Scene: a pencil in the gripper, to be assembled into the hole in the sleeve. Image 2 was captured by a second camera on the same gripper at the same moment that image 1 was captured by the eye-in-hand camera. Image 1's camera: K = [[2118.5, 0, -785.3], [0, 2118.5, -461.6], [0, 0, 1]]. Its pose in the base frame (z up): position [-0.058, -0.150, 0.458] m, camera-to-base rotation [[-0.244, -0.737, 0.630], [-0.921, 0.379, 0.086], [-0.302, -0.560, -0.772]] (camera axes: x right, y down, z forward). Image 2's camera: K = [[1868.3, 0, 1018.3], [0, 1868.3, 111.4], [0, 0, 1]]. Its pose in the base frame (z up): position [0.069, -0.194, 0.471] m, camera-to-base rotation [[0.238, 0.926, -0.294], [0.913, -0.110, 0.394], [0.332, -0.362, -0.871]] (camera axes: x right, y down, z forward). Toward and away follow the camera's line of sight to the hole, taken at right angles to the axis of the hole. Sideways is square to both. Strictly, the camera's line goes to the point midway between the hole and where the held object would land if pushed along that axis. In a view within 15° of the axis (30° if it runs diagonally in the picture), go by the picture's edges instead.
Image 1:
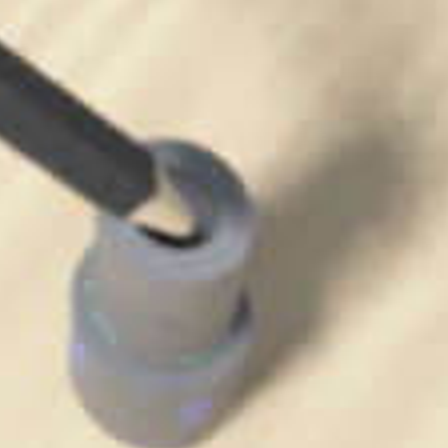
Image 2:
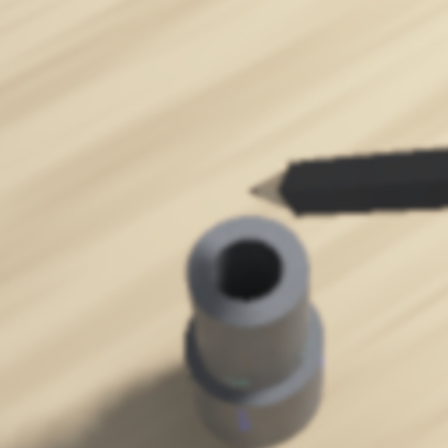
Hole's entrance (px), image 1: [174, 208]
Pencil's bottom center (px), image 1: [201, 236]
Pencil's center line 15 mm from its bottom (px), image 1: [105, 167]
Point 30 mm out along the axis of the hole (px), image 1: [191, 95]
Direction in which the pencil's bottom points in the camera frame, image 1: [0.74, 0.53, 0.41]
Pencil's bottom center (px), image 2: [251, 191]
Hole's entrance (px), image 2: [248, 270]
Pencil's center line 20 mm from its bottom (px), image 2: [343, 185]
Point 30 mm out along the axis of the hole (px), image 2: [240, 188]
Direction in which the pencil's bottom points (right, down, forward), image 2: [-0.76, 0.06, 0.65]
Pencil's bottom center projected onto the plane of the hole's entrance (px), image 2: [254, 221]
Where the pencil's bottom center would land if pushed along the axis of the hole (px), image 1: [194, 273]

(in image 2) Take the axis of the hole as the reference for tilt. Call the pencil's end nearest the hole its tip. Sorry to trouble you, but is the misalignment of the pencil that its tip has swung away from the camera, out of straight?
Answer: Yes

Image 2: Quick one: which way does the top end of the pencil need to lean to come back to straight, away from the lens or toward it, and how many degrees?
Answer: Away from the lens, 20°

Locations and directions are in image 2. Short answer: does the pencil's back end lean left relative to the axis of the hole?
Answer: No

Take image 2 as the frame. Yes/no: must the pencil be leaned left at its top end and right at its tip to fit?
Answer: yes

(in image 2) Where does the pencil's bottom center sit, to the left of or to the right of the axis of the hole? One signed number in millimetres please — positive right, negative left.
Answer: 1.1

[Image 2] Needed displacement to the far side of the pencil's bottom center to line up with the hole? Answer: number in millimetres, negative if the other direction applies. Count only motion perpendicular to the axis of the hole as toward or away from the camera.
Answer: -6.0

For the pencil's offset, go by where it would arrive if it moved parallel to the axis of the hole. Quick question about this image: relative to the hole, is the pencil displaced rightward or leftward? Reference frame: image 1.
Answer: It's displaced rightward.

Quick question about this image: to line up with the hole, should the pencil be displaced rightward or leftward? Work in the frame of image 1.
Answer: It should be displaced leftward.
